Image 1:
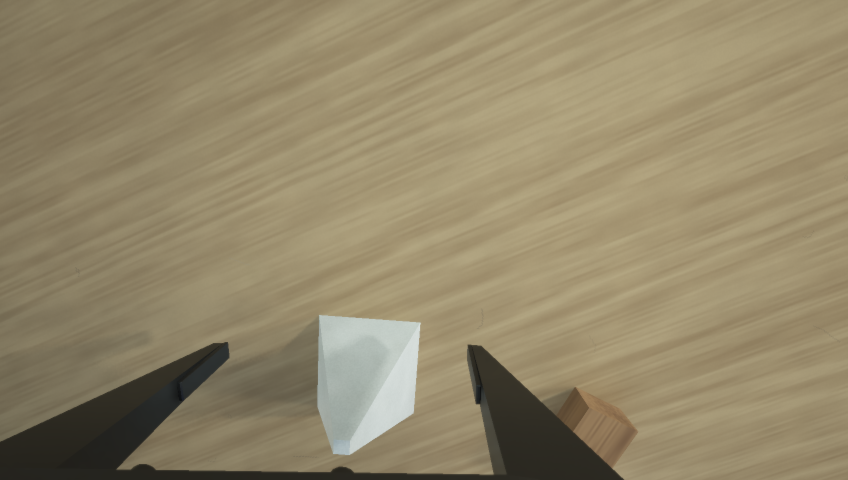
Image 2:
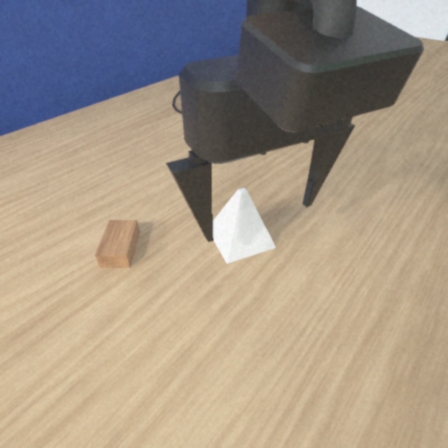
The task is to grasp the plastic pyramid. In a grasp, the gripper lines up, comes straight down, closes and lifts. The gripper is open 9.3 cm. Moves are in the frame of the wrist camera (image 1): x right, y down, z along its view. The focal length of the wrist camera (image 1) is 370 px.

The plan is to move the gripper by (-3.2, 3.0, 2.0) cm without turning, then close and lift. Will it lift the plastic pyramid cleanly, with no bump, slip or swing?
Yes.

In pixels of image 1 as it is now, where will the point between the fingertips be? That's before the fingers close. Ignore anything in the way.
(284, 406)

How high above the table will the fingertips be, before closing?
3.8 cm
